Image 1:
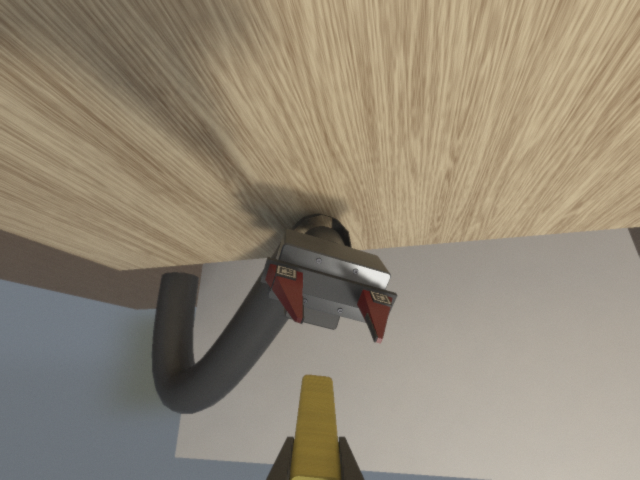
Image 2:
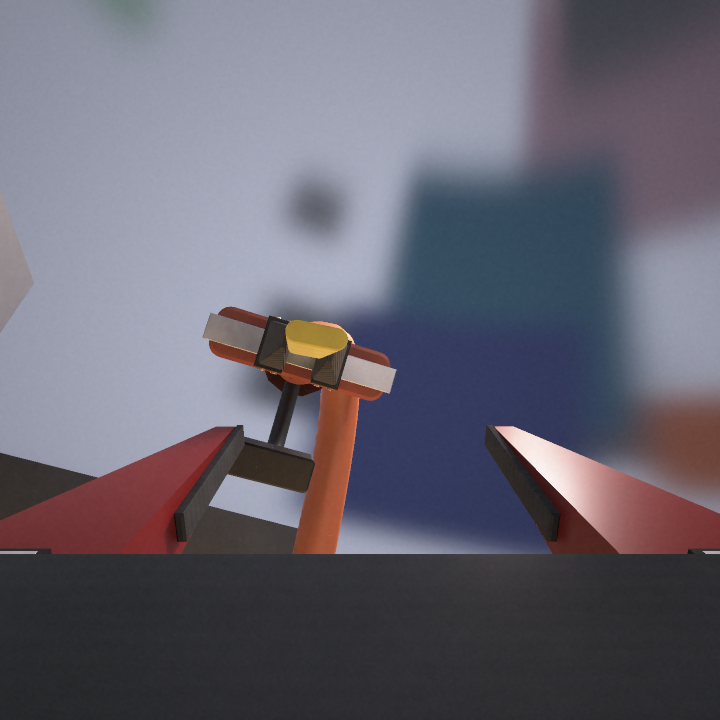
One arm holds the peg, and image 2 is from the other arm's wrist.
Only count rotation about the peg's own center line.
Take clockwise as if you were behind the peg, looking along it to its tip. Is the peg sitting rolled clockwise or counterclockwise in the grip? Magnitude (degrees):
clockwise, 6°
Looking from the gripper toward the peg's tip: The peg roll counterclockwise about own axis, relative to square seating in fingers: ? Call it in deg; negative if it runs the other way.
-6
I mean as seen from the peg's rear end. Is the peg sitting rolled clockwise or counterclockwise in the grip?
clockwise
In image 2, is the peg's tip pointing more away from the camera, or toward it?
toward
